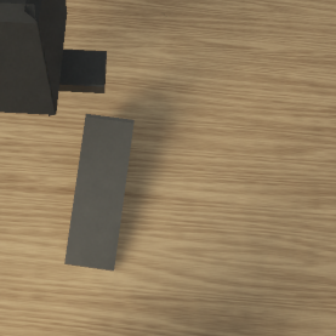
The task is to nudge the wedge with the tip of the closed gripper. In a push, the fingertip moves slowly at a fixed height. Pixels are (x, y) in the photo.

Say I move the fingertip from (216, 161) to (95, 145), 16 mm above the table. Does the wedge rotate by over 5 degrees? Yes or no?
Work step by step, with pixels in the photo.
In the photo, it goes mostly left.
The center of mass is at (102, 176).
The push's line passes above the center of mass.
Pushing left, above the center of mass, turns it counterclockwise.
Answer: Yes
